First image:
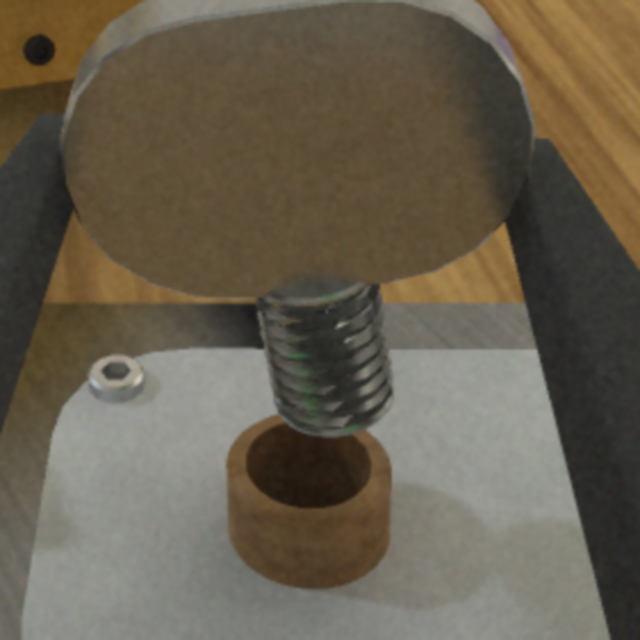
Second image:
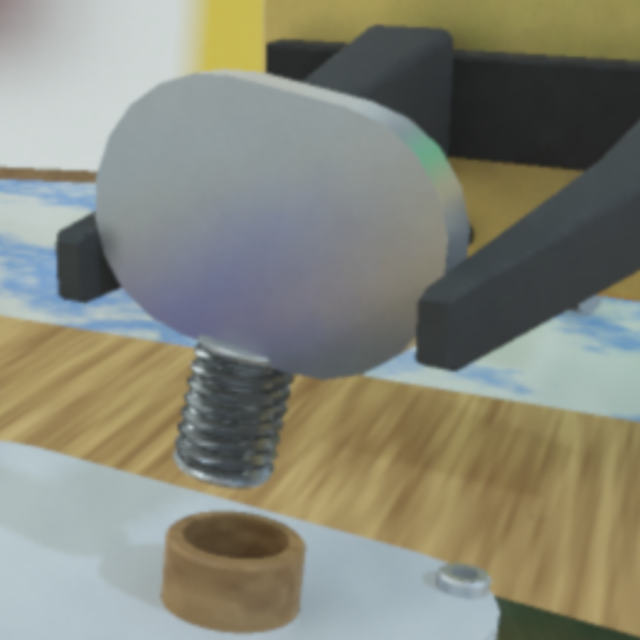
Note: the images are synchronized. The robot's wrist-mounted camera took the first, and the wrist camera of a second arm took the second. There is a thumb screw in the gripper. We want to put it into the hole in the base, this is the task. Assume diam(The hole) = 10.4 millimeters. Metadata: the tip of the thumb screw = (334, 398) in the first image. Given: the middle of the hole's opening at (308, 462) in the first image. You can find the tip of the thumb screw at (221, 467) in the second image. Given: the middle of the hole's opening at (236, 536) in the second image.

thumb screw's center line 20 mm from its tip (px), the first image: (301, 189)
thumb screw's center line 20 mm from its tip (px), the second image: (263, 270)
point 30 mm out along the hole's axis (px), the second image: (263, 232)
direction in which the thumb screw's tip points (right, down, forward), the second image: [-0.17, 0.92, 0.36]
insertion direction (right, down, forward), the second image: [-0.06, 0.95, 0.29]
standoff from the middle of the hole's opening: 7 mm
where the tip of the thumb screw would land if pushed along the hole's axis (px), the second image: (216, 531)
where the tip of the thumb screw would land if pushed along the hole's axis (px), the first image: (334, 462)

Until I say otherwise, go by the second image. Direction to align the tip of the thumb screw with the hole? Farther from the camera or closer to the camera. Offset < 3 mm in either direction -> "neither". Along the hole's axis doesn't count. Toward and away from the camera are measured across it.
neither

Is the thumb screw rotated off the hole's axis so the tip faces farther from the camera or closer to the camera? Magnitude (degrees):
3° farther

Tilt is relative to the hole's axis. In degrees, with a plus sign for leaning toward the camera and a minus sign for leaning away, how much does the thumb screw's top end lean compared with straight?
+3°

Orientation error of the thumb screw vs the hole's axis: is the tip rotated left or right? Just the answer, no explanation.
left

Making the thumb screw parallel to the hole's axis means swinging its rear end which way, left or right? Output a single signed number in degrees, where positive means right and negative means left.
-7
